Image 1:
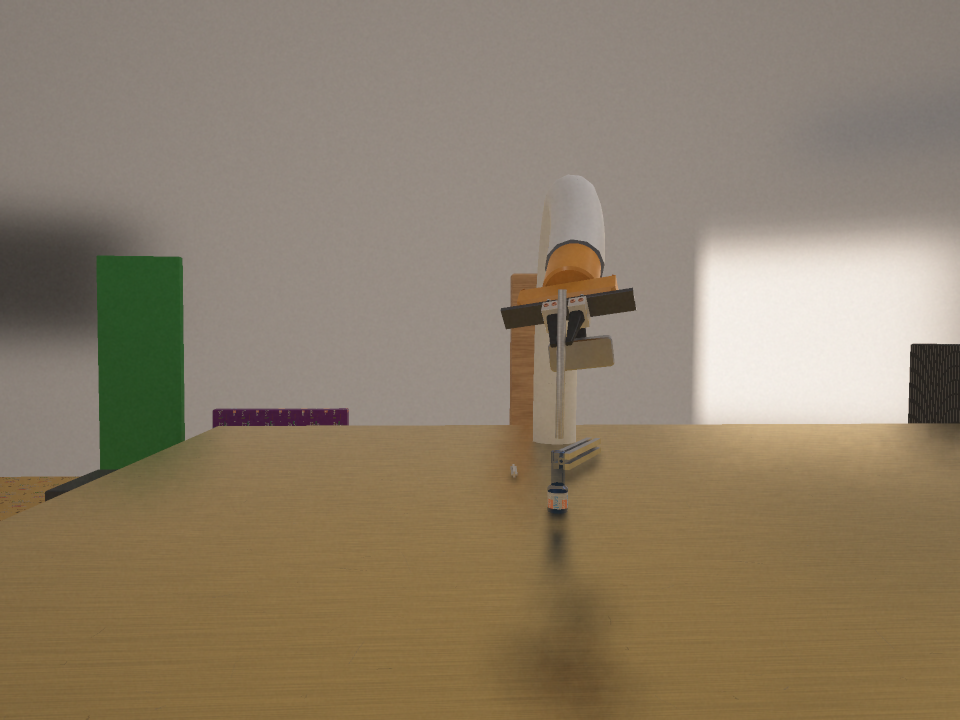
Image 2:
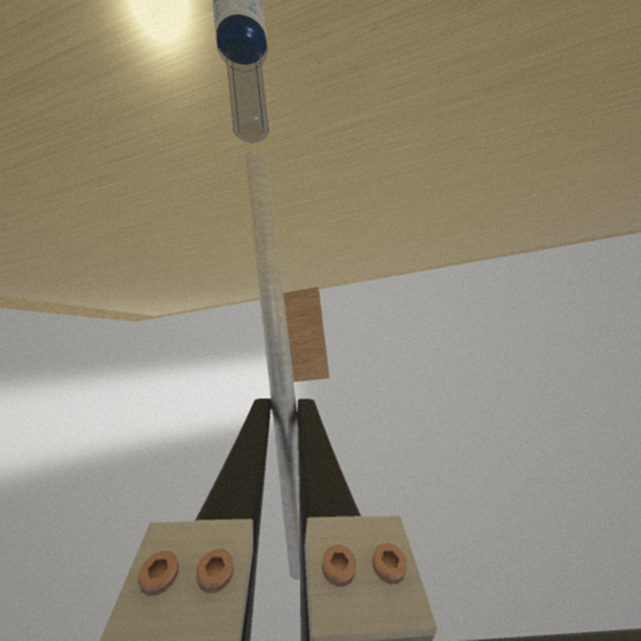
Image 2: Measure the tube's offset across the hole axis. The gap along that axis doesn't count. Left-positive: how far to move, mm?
0.7 mm
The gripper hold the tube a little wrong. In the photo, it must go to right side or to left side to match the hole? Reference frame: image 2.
Left side
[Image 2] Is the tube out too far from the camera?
No
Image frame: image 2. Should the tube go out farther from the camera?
Yes
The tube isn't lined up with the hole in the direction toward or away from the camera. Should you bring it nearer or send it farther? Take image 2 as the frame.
Farther
